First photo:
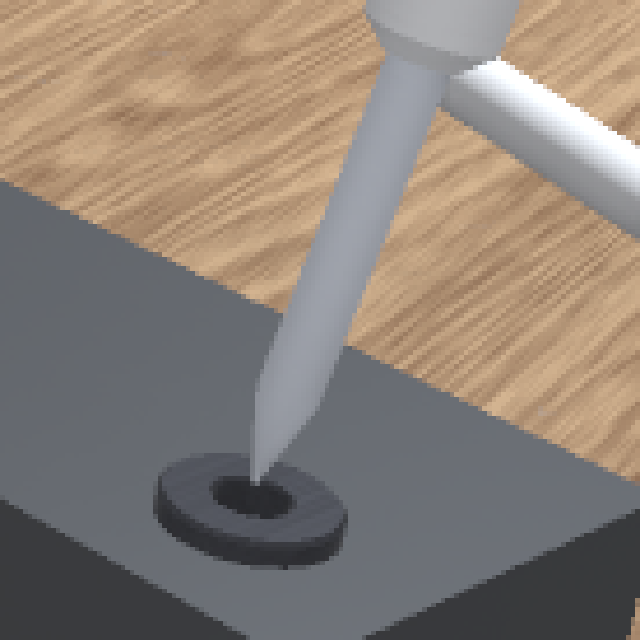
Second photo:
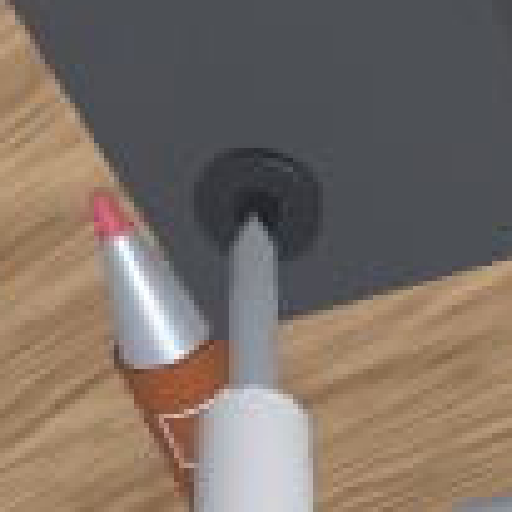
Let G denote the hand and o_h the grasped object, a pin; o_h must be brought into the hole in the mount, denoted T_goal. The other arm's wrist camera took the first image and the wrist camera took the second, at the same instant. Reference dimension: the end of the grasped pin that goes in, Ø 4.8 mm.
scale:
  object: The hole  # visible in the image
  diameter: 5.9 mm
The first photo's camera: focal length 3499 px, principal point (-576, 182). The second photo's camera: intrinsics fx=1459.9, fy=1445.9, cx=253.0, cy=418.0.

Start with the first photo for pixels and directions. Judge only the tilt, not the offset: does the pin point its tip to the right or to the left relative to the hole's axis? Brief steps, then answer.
Tip at (253, 480)
30 mm back along its center line: (398, 114)
If it were straight, that would be at (325, 113)
The difference has a component of 72.4 px to the right
At about 14.24 px/mm, that's 72.4 / 14.24 = 5.1 mm
Its back end leans asin(5.1 / 30) = 10° that way, so its tip points to the left
Answer: left
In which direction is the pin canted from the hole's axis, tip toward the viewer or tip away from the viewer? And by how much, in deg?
9° toward
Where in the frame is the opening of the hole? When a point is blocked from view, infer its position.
(252, 496)
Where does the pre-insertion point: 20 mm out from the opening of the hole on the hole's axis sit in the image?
(299, 256)
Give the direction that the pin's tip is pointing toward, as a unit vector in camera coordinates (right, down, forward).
[-0.28, 0.91, 0.31]
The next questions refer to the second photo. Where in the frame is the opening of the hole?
(255, 213)
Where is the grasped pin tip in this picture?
(253, 217)
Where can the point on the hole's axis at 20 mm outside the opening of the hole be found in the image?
(211, 323)
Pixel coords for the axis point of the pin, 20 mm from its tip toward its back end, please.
(253, 324)
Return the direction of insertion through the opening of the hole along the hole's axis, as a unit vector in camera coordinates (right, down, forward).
[0.22, -0.65, 0.73]
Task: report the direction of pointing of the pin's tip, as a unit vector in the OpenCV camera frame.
[0.00, -0.63, 0.77]
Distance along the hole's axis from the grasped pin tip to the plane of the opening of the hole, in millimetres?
1.2 mm
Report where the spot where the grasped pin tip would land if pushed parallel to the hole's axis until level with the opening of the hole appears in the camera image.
(255, 211)
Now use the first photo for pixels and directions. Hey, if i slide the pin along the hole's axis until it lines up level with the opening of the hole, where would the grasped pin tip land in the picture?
(251, 494)
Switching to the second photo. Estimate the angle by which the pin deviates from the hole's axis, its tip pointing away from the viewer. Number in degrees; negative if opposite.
+6
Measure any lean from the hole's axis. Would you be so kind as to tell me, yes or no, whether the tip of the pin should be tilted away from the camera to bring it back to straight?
No
